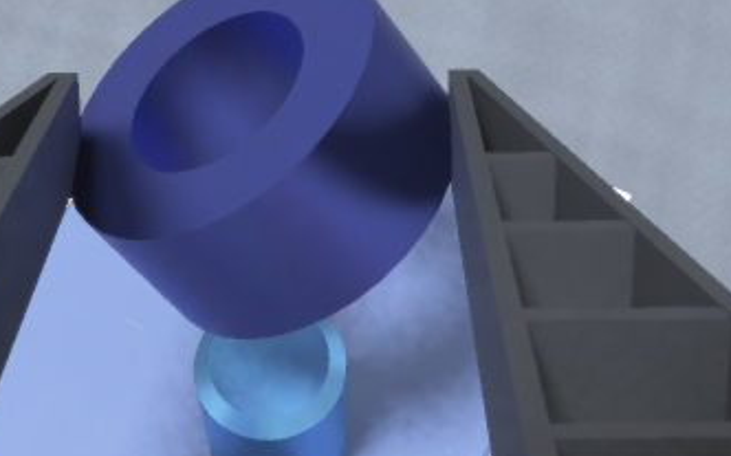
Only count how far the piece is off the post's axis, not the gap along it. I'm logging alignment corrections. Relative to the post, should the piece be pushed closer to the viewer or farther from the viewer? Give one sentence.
It should be pushed closer to the viewer.
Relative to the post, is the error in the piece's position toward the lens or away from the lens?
Away from the lens
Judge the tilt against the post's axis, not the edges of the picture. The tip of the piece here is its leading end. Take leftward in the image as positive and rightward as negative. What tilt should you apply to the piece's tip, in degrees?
29°
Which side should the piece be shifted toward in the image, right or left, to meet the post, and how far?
Left, 6.0 mm
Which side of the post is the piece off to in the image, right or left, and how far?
Right, 6.0 mm
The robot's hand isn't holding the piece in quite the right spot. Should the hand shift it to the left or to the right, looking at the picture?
It should shift it to the left.
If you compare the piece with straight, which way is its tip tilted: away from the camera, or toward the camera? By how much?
Toward the camera, 18 degrees
